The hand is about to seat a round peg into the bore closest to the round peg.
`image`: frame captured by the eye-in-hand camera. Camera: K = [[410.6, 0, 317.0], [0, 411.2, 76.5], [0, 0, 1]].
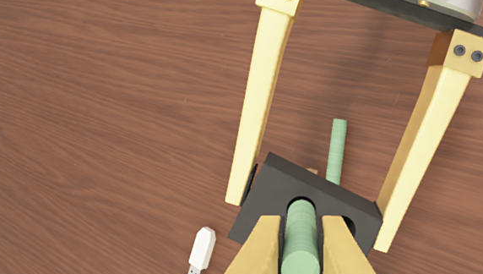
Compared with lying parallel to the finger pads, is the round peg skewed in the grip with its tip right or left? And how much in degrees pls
0°
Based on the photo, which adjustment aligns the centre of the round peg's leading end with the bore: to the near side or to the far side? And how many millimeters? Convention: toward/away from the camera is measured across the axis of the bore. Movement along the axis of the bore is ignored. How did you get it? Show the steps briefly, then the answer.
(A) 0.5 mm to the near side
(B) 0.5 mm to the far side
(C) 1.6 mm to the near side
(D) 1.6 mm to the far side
Tip at (301, 213), bore at (301, 211)
Gap along the axis ≈ 8.3 mm
Pushed straight in, it lands at (301, 207)
Its miss has a component of 3.9 px to the near side
Scale that way ≈ 2.39 px/mm
Offset = 3.9 / 2.39 = 1.6 mm
So: D
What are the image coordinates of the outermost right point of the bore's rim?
(316, 211)
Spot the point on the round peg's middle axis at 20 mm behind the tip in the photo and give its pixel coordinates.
(301, 232)
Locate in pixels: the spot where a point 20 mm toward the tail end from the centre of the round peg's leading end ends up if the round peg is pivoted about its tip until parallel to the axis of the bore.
(301, 232)
